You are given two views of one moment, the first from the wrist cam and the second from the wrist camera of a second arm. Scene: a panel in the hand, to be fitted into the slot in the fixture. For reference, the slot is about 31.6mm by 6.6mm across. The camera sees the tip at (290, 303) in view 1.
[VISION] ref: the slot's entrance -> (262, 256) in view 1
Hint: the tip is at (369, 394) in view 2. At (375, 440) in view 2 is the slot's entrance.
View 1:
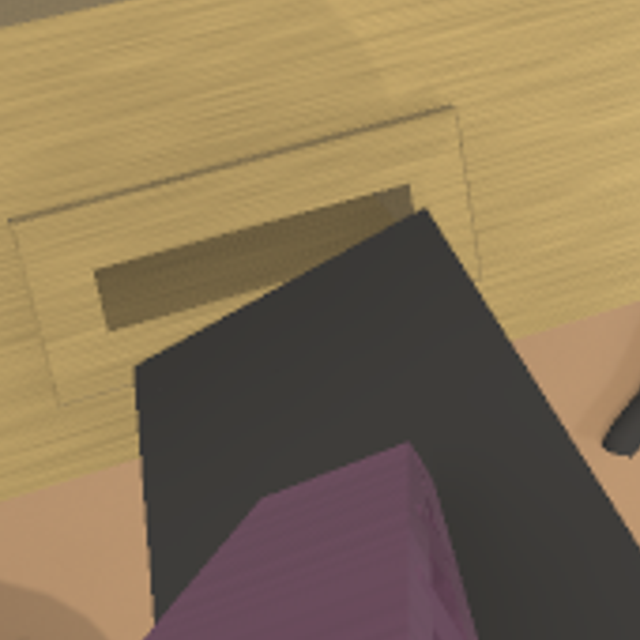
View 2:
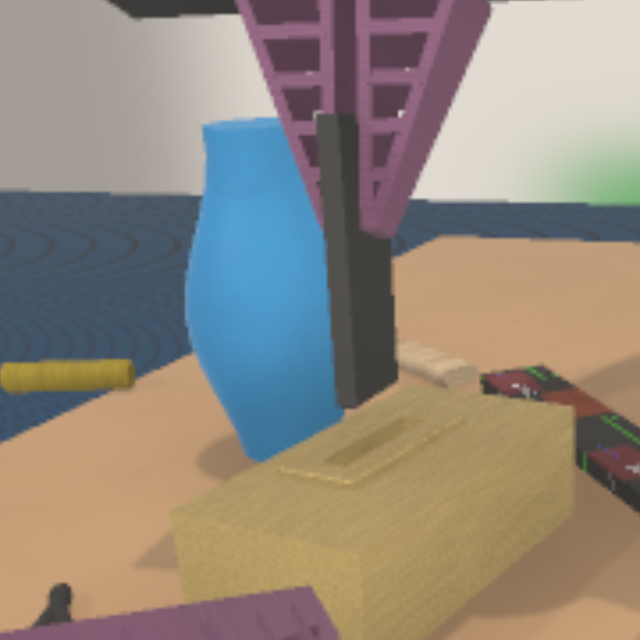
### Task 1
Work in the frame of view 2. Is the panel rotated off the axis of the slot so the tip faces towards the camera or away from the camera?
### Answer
Towards
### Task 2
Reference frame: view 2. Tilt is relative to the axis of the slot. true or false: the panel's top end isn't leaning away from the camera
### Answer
false
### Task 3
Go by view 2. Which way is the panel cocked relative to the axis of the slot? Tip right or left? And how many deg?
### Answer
1° left
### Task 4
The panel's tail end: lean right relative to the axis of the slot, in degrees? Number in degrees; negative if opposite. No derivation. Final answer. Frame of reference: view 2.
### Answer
1
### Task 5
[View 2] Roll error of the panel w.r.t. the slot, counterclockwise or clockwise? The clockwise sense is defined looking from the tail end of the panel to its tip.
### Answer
Counterclockwise
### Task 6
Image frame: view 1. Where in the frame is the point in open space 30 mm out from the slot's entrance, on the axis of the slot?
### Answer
(354, 397)
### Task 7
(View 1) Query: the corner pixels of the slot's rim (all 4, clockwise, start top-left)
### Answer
(92, 270), (409, 183), (419, 243), (108, 332)
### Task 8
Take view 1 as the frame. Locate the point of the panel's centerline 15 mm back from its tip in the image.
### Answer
(320, 392)
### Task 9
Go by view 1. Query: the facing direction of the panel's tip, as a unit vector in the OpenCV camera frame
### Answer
[-0.21, -0.30, 0.93]
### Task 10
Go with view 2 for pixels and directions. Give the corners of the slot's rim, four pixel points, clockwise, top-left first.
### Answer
(319, 462), (402, 416), (426, 420), (345, 467)
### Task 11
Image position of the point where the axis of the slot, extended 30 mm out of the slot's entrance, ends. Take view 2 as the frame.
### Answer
(363, 302)
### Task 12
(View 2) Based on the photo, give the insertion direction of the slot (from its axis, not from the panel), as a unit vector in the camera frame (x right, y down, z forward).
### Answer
[0.05, 0.90, 0.44]
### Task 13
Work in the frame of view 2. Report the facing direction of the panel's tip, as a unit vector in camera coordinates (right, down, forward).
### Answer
[0.04, 0.94, 0.33]
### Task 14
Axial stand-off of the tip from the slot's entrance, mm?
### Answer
10 mm
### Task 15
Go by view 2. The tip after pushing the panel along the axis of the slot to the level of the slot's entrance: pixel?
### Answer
(372, 440)
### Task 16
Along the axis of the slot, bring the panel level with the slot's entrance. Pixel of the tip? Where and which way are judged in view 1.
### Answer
(264, 262)
